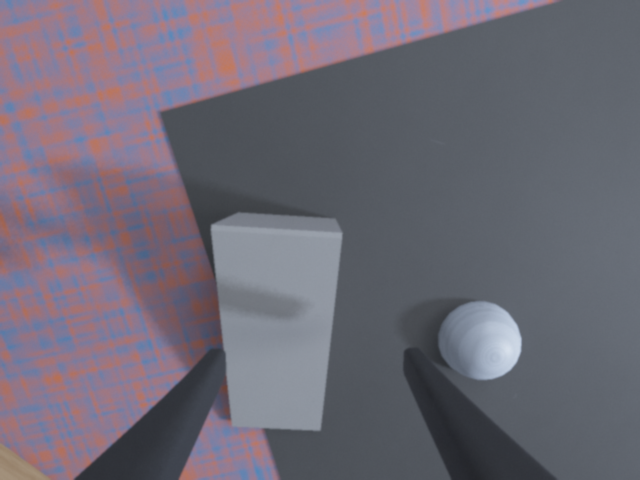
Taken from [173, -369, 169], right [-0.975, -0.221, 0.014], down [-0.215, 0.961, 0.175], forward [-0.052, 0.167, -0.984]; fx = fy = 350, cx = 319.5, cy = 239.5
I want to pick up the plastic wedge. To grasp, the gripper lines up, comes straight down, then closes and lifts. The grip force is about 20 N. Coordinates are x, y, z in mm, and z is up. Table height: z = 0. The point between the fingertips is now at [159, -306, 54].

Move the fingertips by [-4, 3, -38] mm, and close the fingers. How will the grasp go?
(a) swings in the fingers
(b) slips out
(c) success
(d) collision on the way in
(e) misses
d
